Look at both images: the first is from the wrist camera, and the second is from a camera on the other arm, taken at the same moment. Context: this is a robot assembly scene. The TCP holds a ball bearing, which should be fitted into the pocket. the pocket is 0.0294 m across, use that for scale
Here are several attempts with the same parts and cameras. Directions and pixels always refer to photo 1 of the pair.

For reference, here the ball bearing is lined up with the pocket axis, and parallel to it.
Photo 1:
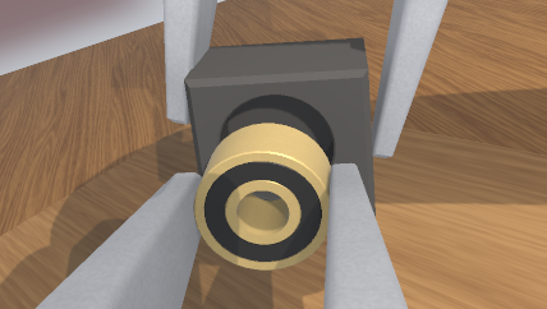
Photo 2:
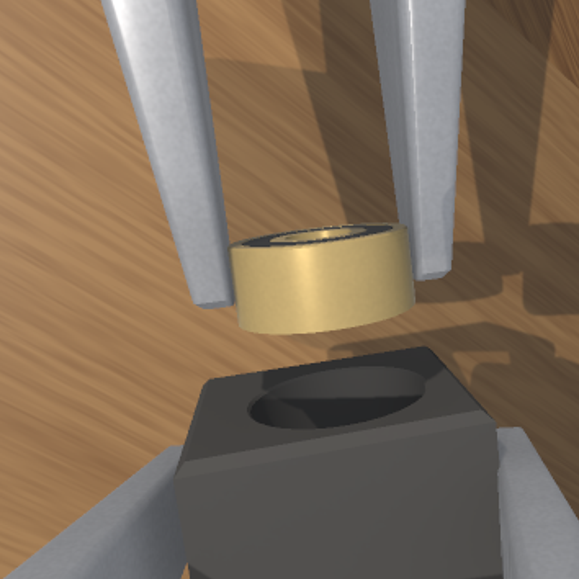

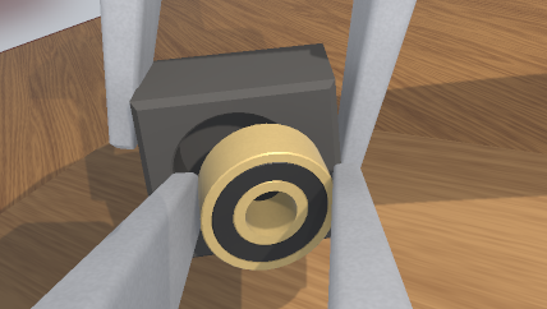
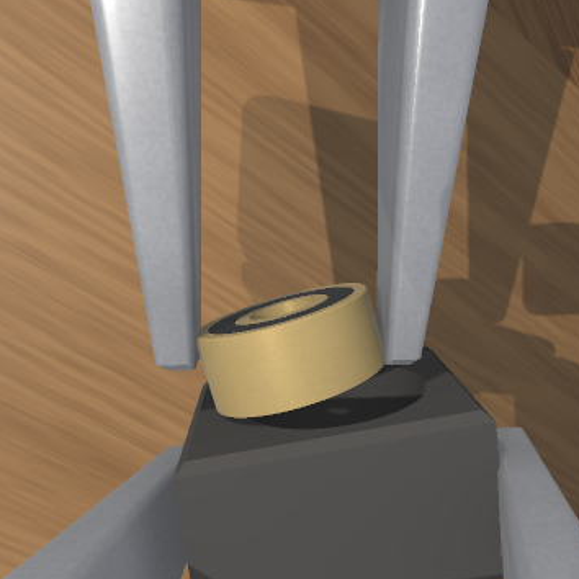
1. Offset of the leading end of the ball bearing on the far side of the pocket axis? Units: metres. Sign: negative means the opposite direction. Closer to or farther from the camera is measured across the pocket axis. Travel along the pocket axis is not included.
0.0006
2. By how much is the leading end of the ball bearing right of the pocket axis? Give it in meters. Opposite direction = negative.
0.0057

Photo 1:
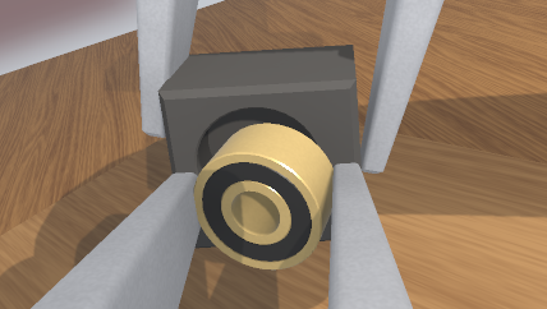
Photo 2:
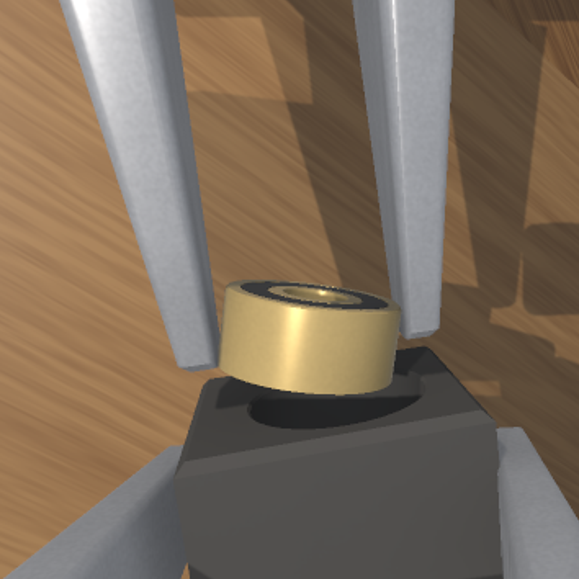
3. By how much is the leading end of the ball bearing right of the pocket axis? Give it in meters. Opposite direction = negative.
0.0049

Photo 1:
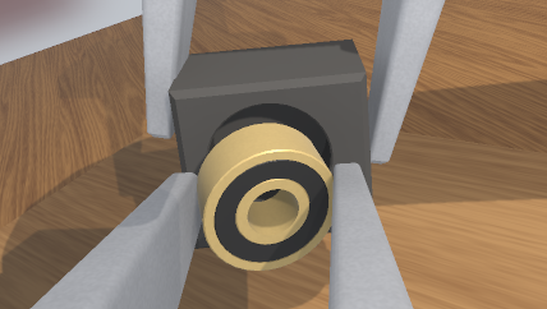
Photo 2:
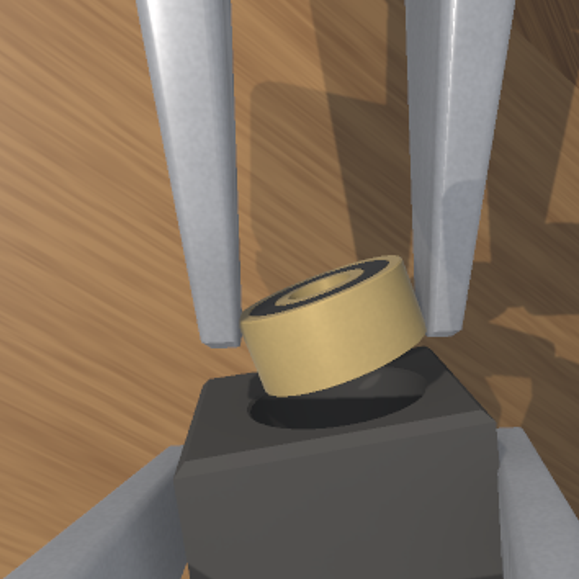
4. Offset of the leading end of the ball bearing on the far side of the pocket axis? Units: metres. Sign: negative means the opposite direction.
0.0016
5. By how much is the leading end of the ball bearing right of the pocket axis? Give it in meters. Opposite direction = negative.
-0.0019

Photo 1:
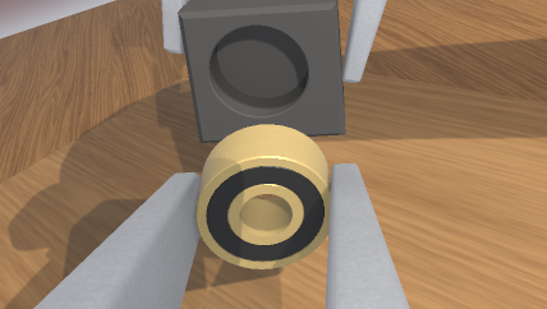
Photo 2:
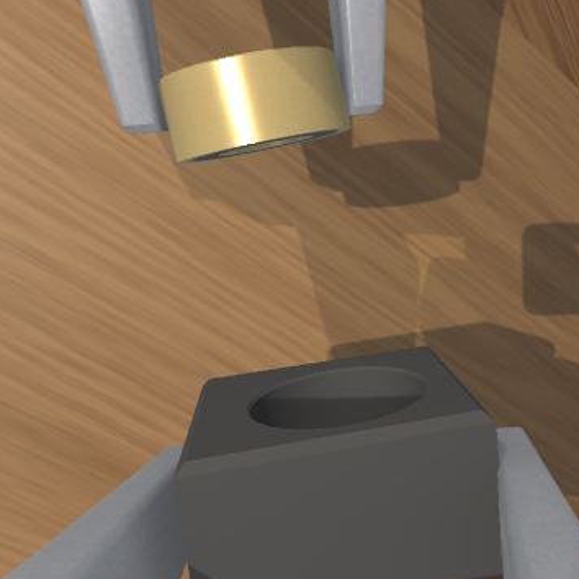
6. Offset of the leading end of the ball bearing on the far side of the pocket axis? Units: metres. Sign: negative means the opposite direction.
0.0058
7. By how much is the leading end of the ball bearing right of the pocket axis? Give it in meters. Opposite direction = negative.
0.0086
